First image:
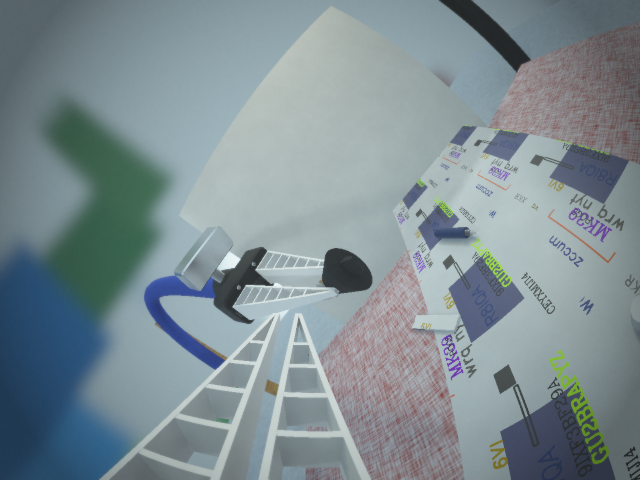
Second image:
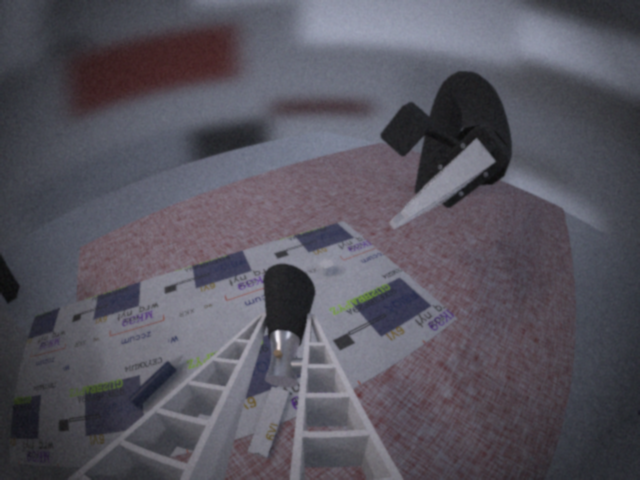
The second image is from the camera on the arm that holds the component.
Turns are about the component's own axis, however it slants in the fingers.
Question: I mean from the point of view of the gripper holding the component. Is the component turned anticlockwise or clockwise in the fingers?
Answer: anticlockwise
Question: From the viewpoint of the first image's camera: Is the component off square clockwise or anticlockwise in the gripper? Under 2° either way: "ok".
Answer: clockwise
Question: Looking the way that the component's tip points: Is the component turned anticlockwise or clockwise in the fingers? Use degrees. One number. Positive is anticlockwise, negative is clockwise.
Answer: +8
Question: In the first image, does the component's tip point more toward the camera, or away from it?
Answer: toward
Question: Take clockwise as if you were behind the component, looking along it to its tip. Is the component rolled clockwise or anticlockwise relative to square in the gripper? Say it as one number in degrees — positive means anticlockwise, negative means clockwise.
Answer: +8
